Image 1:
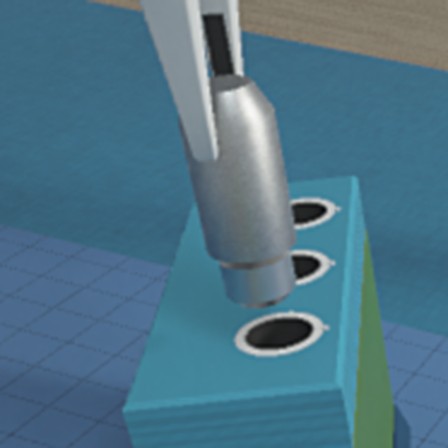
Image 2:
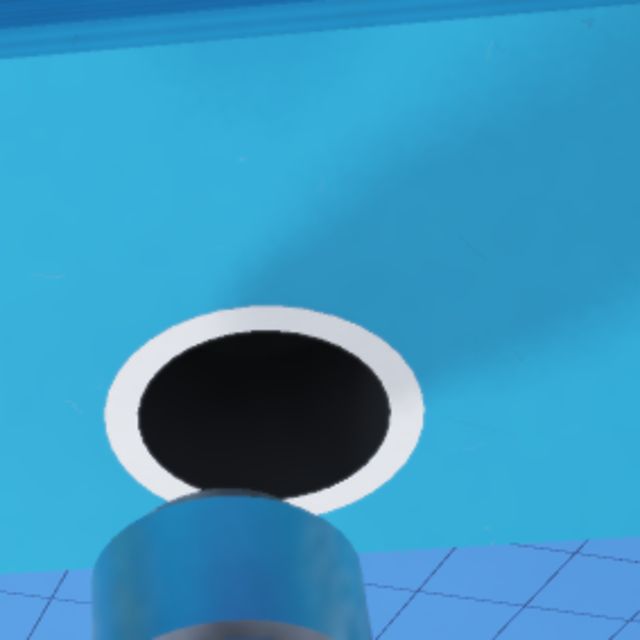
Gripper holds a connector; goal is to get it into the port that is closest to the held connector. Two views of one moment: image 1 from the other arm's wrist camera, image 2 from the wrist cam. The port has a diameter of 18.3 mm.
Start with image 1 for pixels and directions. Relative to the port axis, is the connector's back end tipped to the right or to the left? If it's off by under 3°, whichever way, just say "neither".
neither
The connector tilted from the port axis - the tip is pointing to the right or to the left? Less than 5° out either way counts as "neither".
neither
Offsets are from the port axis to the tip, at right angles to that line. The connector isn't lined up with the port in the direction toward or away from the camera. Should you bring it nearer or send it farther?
Farther
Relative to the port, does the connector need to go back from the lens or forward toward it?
Back from the lens, 3 mm.
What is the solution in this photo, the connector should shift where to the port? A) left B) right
B
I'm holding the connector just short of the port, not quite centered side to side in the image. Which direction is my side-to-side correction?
Rightward.
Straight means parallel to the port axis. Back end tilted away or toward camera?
away
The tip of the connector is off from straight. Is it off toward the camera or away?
toward
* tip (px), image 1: x=262, y=297
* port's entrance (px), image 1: x=279, y=333
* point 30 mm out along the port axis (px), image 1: x=255, y=223
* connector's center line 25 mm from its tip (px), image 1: x=243, y=200
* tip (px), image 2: x=223, y=548
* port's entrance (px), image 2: x=263, y=418
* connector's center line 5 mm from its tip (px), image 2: x=229, y=616
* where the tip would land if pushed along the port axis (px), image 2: x=215, y=406
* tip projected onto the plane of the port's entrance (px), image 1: x=272, y=340
